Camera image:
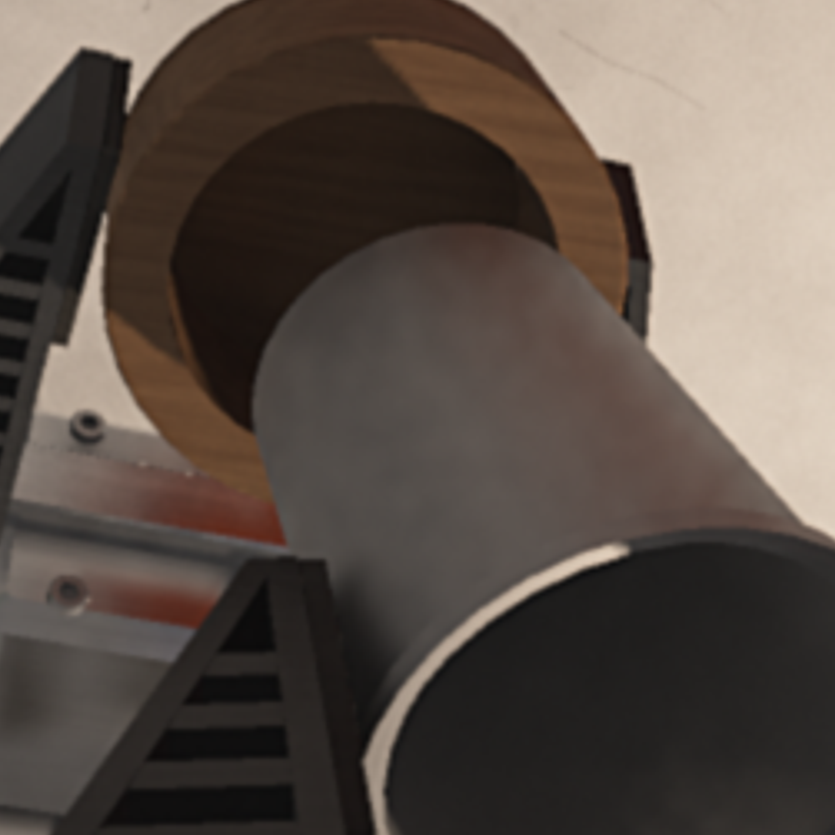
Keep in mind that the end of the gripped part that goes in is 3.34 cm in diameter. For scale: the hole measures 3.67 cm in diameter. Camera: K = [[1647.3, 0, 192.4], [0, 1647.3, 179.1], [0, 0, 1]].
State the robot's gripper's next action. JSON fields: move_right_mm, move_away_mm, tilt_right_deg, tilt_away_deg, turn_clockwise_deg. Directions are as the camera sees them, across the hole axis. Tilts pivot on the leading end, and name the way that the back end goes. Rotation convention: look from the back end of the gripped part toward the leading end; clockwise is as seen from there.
{"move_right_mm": -3.5, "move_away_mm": -7.7, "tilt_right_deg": -6, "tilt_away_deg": -6, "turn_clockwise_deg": 0}
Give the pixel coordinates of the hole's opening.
[364, 289]
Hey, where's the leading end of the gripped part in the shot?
[435, 391]
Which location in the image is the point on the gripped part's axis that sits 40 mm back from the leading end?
[605, 700]
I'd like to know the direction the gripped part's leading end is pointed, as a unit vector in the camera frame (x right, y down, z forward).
[-0.15, -0.41, 0.90]
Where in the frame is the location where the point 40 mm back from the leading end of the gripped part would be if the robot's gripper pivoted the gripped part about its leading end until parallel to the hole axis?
[529, 674]
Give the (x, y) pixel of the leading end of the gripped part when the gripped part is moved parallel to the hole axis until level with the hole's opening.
[421, 349]
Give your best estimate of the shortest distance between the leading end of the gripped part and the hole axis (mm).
8.4 mm
